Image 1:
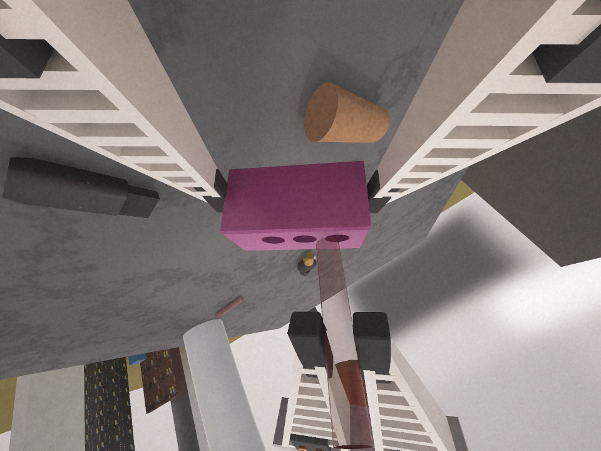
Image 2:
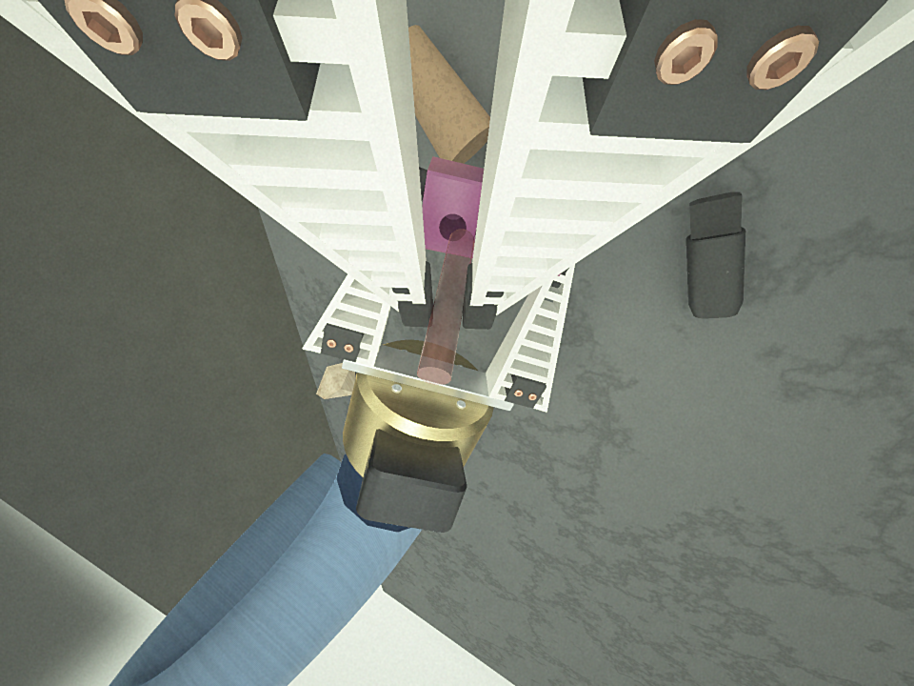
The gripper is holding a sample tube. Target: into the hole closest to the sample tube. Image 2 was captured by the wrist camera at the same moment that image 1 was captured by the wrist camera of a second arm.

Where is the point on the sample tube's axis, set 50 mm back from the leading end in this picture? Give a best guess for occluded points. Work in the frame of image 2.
[438, 353]
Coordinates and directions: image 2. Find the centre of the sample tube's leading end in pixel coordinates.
[462, 238]
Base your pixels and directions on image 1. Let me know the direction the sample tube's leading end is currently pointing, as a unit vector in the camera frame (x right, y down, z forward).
[-0.03, -0.76, 0.65]
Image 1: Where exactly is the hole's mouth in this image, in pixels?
[337, 238]
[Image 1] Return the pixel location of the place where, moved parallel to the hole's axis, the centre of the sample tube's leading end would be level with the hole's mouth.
[327, 236]
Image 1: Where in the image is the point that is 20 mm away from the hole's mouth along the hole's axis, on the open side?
[339, 289]
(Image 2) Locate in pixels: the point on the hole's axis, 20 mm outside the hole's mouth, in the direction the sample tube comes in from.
[451, 248]
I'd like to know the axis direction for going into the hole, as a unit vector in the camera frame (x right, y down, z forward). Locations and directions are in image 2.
[0.00, -0.59, 0.81]
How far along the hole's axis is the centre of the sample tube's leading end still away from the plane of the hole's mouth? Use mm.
2.7 mm
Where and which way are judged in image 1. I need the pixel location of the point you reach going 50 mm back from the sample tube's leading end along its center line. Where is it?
[347, 405]
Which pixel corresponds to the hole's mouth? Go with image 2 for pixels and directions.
[452, 227]
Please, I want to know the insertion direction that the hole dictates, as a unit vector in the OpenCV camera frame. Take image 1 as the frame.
[0.01, -0.93, 0.37]
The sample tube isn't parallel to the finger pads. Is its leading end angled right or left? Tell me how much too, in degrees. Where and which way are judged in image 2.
right, 7.1°
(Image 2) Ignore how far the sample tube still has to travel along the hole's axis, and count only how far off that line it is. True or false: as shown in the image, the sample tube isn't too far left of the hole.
True
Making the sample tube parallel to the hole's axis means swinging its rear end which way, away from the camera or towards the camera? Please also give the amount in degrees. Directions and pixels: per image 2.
towards, 17.7°
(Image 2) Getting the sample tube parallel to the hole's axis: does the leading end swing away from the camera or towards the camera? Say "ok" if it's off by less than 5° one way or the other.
away
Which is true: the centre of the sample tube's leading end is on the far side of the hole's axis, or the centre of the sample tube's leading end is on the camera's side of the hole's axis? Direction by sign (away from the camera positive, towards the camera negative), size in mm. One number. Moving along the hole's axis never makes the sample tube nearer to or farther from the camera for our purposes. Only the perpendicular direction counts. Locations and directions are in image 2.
3.0
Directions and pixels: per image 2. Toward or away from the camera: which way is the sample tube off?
Away from the camera
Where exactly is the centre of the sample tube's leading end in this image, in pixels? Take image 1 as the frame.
[327, 243]
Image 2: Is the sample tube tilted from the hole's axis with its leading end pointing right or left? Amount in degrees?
right, 7.8°
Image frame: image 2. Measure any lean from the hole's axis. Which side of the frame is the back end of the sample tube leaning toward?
Left
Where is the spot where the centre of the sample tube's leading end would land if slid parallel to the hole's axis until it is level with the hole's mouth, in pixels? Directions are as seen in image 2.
[462, 236]
